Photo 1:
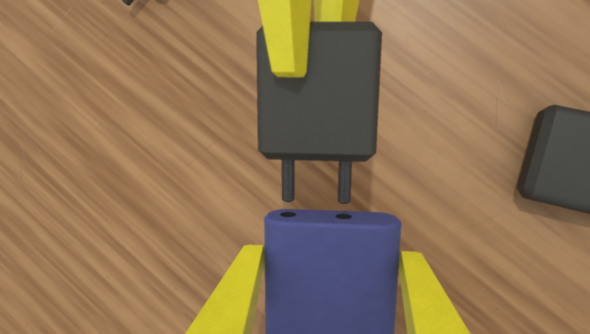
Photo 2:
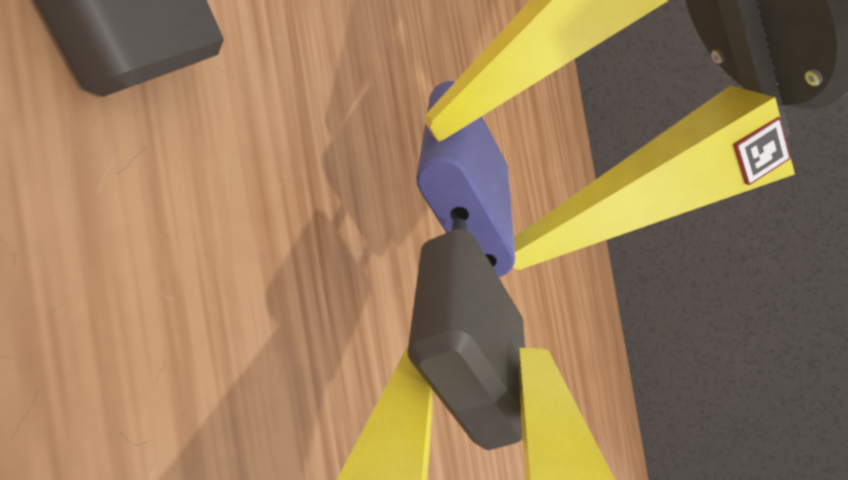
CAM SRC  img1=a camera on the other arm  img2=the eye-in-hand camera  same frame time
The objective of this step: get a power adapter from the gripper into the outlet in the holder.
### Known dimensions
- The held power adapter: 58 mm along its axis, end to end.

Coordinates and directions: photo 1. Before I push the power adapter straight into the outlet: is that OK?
Yes. It's lined up and straight, so push it straight in.
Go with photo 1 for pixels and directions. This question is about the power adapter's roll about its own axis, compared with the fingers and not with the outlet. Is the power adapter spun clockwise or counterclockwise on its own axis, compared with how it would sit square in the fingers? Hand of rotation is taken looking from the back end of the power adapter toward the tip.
counterclockwise
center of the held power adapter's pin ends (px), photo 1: (315, 201)
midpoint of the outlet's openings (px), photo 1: (315, 215)
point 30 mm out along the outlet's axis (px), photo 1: (317, 128)
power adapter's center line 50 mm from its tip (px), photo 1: (318, 48)
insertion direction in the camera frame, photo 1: [-0.01, 0.97, 0.23]
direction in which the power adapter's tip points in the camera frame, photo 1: [-0.01, 0.97, 0.23]
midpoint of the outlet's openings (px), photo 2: (473, 238)
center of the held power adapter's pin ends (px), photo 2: (474, 248)
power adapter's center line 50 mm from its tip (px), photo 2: (472, 377)
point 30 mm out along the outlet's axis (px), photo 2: (473, 304)
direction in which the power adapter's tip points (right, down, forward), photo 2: [0.07, -0.58, 0.81]
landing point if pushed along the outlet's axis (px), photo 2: (474, 238)
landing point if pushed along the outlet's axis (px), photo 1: (315, 215)
